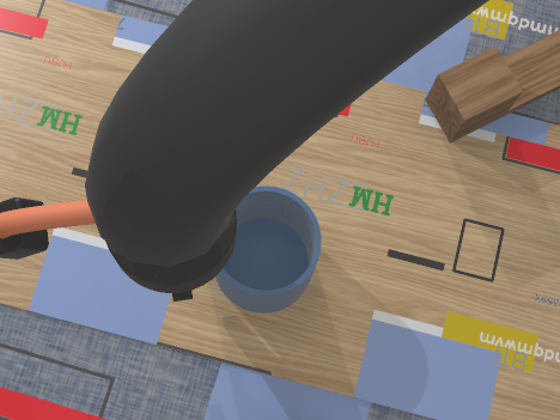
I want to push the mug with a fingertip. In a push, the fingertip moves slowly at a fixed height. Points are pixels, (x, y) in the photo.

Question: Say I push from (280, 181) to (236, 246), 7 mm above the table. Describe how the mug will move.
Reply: It slides, and turns counterclockwise by about 30° (seen from above).
